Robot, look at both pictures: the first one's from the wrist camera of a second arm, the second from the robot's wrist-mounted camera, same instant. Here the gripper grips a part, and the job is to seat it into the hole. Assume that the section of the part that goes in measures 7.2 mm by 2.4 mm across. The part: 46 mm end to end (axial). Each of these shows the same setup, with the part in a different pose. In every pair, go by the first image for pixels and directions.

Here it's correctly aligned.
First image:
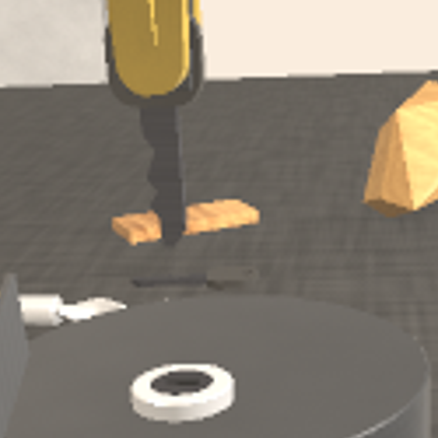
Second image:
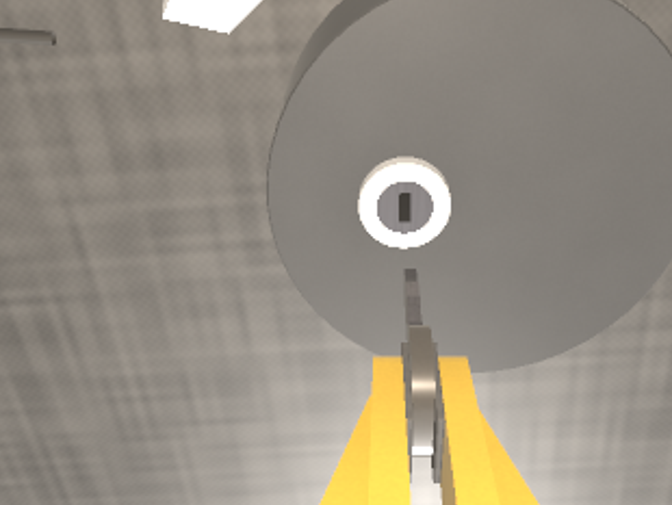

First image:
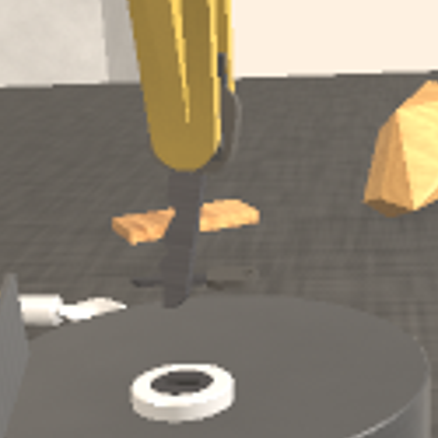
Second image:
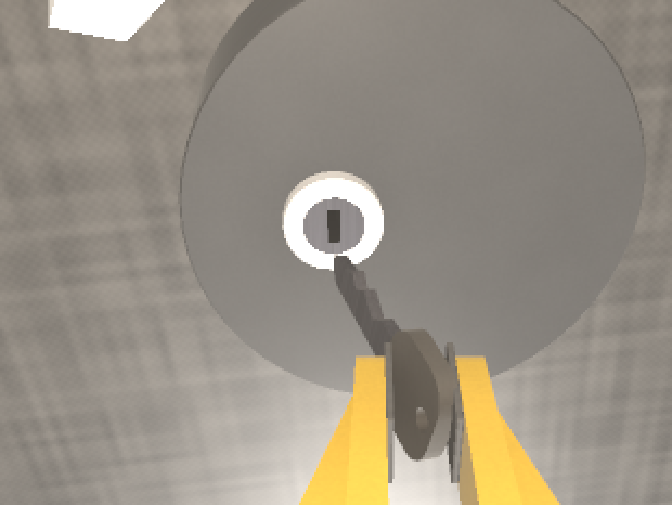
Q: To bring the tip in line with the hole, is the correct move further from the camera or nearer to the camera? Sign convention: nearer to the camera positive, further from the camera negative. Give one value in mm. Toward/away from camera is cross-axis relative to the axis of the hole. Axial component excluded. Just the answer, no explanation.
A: +0.4
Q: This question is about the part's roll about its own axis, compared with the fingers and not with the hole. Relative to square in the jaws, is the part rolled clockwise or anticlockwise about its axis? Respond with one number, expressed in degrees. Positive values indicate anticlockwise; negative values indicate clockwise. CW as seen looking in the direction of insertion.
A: -12.1
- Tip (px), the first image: (169, 308)
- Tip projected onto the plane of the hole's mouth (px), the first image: (175, 382)
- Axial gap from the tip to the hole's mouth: 16.4 mm

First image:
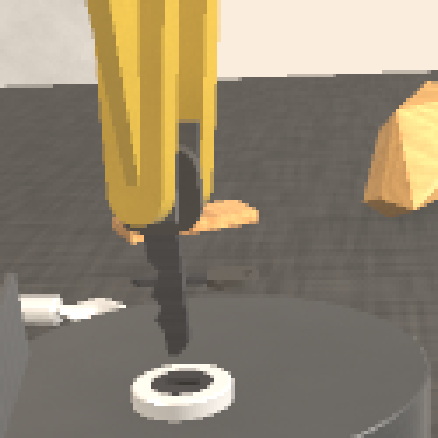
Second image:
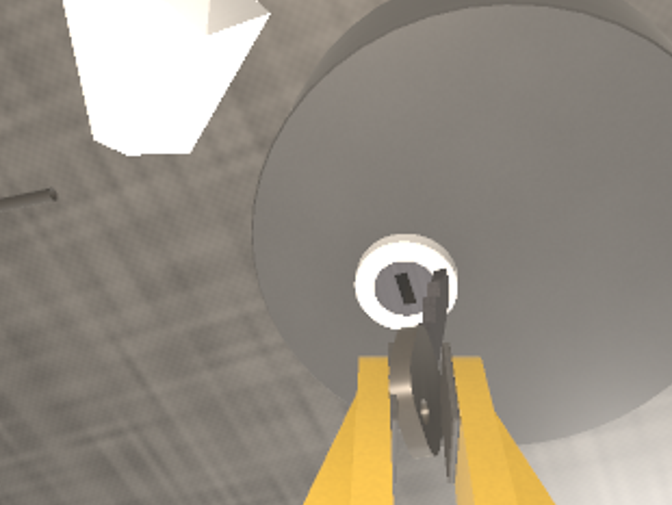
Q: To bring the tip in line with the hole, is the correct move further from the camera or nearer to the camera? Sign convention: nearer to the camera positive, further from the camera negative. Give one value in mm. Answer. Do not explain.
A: +9.1
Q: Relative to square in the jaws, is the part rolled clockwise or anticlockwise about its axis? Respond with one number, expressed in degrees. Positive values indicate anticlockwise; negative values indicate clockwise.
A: +16.9
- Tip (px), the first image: (175, 353)
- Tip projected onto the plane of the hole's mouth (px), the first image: (176, 366)
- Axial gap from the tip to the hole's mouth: 3.0 mm

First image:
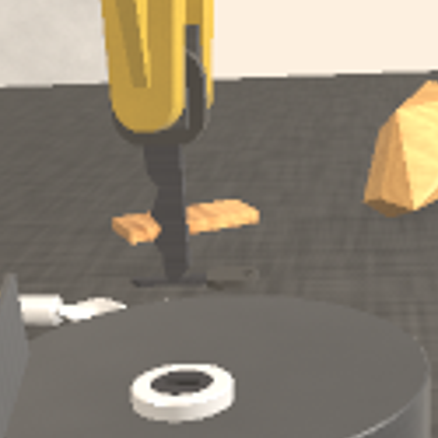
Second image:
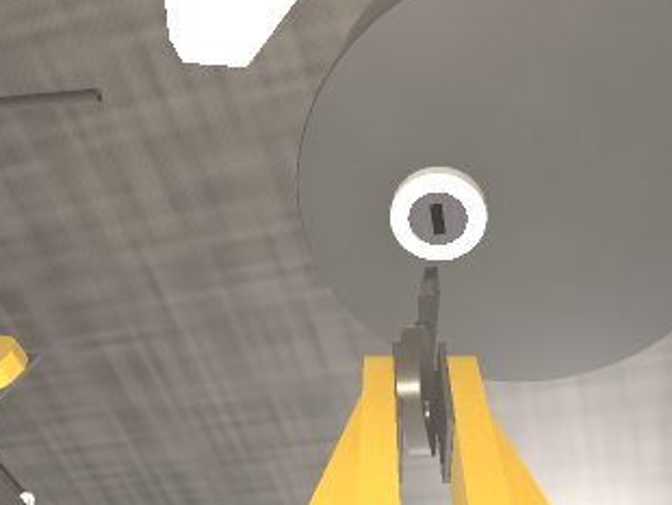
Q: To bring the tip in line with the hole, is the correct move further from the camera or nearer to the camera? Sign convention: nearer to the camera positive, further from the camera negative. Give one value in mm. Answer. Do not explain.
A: 0.0
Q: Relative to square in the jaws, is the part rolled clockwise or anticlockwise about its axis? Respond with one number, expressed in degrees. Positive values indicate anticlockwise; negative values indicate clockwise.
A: +10.6
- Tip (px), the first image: (173, 280)
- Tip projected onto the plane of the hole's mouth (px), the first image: (182, 382)
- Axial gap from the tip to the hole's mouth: 22.3 mm

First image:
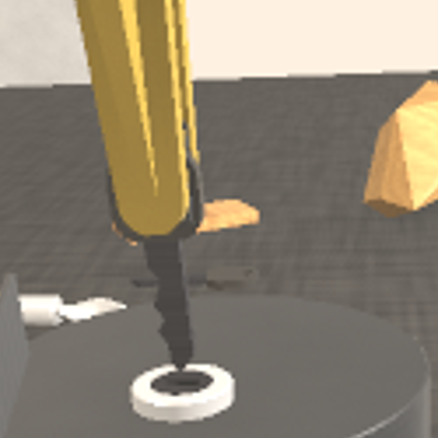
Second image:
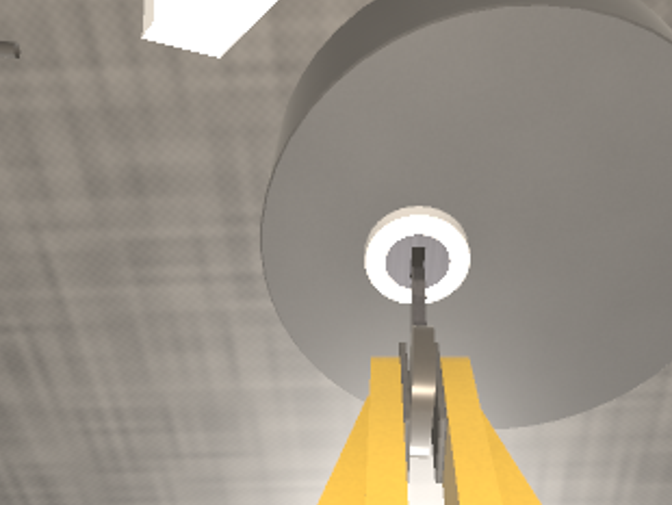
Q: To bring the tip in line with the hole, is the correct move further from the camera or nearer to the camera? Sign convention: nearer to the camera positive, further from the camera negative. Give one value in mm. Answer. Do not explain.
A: -0.1
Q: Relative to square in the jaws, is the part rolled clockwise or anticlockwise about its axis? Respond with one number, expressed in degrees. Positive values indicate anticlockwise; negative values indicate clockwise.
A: -2.1
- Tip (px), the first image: (180, 366)
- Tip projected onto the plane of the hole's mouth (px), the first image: (181, 382)
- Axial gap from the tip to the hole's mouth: 3.5 mm

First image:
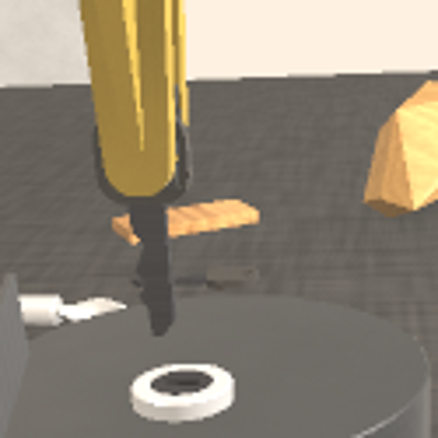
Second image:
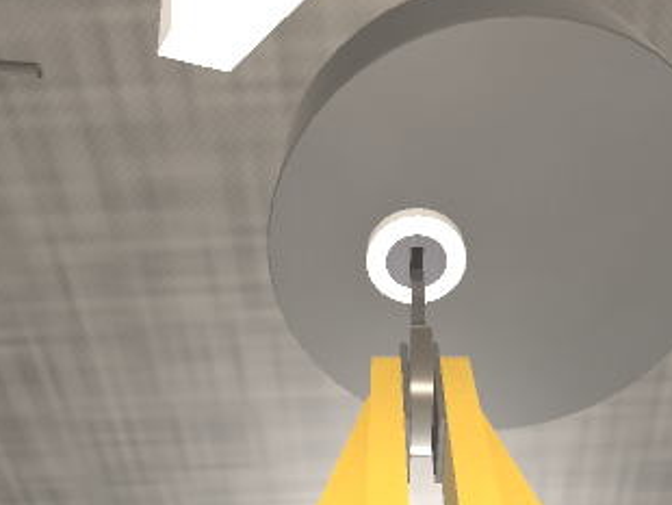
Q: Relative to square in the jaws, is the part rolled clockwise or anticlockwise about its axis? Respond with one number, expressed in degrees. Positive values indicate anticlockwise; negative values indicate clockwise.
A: 0.0
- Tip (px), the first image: (159, 333)
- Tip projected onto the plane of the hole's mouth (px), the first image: (164, 383)
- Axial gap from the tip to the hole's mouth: 11.1 mm
